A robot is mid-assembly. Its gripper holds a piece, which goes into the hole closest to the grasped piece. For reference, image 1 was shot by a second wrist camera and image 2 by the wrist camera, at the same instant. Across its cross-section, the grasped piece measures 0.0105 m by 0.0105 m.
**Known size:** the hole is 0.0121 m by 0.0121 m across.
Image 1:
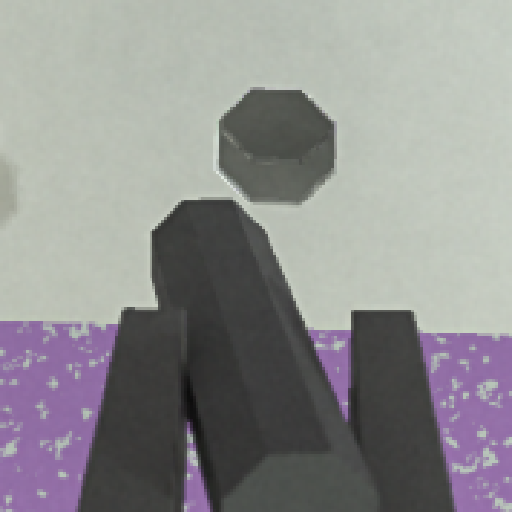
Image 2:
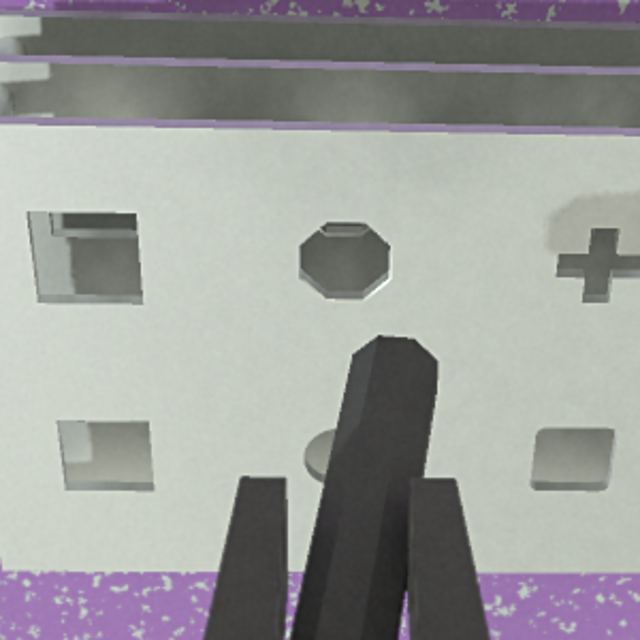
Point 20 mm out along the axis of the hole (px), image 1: (271, 199)
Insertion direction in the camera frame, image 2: [-0.04, -0.68, 0.73]
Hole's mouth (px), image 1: (275, 147)
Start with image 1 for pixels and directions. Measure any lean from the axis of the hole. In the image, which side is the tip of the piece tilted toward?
Left
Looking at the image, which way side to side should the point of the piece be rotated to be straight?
Right
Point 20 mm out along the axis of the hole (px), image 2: (347, 349)
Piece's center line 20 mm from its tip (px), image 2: (375, 475)
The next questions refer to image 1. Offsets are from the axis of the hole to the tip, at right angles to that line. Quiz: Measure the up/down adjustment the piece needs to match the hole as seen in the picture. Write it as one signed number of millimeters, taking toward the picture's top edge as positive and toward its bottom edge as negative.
+2.7 mm
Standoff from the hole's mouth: 28.8 mm
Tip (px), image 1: (208, 254)
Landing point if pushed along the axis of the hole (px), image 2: (387, 244)
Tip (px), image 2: (395, 372)
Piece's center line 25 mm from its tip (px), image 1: (238, 343)
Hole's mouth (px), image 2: (345, 262)
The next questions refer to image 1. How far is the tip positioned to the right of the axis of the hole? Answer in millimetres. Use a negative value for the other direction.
-5.7
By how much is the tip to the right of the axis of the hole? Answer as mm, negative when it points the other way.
-5.7
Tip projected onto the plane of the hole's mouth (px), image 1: (220, 173)
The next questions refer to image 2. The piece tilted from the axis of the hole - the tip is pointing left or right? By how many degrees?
Right, 8°
